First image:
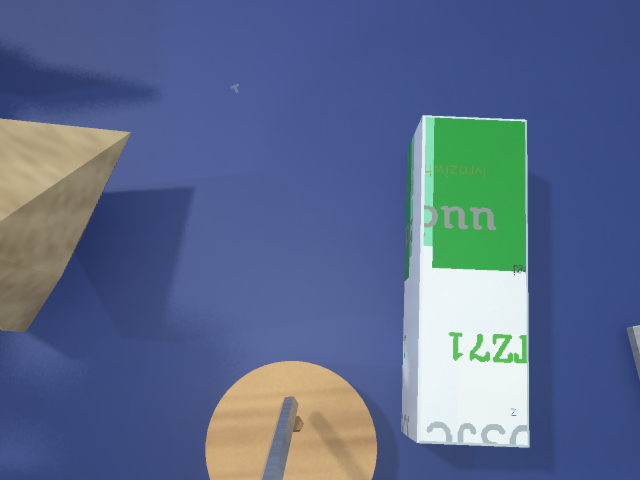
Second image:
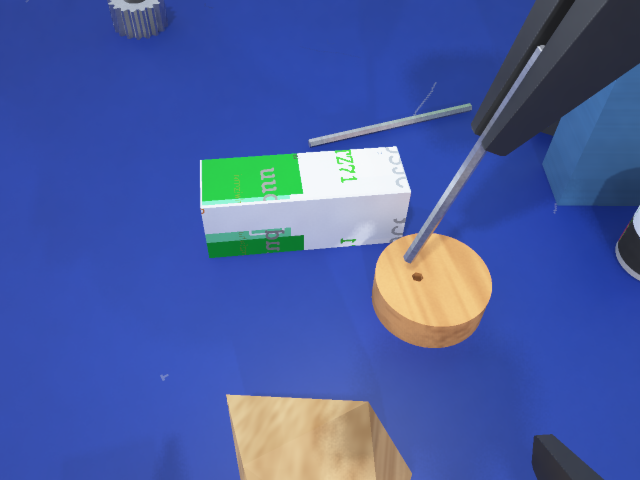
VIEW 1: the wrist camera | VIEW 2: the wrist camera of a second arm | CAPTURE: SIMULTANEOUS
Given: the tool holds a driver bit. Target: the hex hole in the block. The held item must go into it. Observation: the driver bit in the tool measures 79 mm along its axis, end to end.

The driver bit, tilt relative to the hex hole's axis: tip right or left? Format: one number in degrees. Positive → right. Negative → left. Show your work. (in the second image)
Tip at (408, 259)
30 mm back along its center line: (449, 196)
If it were straight, that would be at (423, 192)
The difference has a component of 26.8 px right
At about 3.63 px/mm, that's 26.8 / 3.63 = 7.4 mm
Its tail end leans asin(7.4 / 30) = 14° that way, so its tip points left
Answer: -14

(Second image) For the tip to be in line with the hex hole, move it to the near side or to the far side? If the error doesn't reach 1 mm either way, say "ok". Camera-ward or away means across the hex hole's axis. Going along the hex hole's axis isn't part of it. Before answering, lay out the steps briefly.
Tip at (408, 259), hex hole at (417, 276)
Gap along the axis ≈ 11.5 mm
Pushed straight in, it lands at (403, 280)
Its miss has a component of 7.2 px to the near side
Scale that way ≈ 2.39 px/mm
Offset = 7.2 / 2.39 = 3.0 mm
Answer: far side

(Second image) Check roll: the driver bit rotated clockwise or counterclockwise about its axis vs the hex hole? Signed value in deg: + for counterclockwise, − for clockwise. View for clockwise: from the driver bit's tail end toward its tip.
0
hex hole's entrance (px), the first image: (295, 424)
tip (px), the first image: (289, 403)
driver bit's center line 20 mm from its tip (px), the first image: (281, 436)
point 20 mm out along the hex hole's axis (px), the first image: (293, 432)
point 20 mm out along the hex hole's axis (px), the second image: (427, 238)
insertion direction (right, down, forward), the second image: [-0.03, 0.64, 0.77]
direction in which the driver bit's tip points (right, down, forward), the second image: [-0.28, 0.61, 0.74]
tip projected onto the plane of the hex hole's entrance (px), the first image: (291, 401)

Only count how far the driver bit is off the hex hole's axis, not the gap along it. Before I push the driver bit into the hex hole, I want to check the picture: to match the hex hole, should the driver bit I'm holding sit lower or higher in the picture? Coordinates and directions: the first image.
lower

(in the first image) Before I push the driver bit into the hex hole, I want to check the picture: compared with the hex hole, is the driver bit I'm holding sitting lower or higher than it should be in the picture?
higher
